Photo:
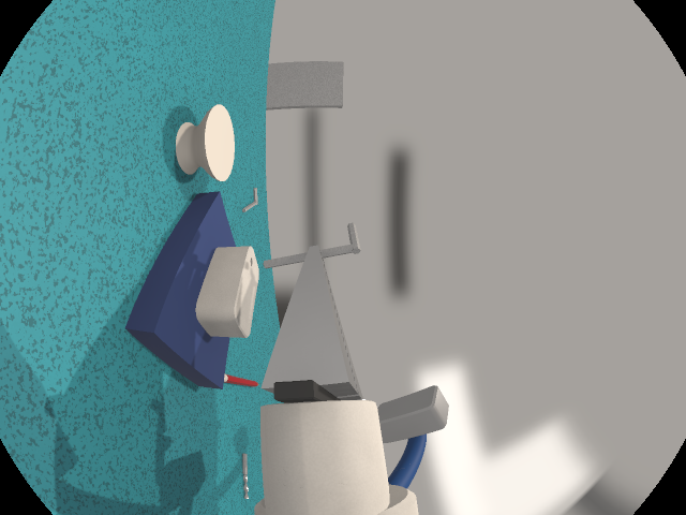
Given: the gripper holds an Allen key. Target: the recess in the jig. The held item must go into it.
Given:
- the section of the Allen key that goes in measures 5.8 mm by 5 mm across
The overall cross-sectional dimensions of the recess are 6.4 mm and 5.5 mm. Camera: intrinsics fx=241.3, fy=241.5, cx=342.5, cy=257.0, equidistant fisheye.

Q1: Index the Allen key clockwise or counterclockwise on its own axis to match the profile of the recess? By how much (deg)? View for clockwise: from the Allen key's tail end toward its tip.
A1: Can't tell exactly from this view: somewhere between 12° clockwise and 46° counterclockwise. A closer look or another angle would help.
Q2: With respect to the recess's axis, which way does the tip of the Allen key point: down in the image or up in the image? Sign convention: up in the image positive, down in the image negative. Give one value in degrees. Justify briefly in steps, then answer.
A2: Tip at (264, 264)
50 mm back along its center line: (337, 251)
If it were straight, that would be at (338, 262)
The difference has a component of 11.5 px up in the image
At about 1.52 px/mm, that's 11.5 / 1.52 = 7.6 mm
Its tail end leans asin(7.6 / 50) = 9° that way, so its tip points down in the image
Final answer: -9
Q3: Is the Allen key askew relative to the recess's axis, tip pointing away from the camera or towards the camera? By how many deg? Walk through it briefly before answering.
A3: If it were straight, the Allen key would be seen about 77° from end-on
It's seen about 68° from end-on
Its tail end leans 77 - 68 = 9° towards the camera, so its tip points away from the camera
Final answer: 9° away
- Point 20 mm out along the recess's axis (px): (279, 261)
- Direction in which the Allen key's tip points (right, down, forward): [-0.98, 0.18, 0.05]
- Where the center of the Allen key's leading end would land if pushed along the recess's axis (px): (249, 265)
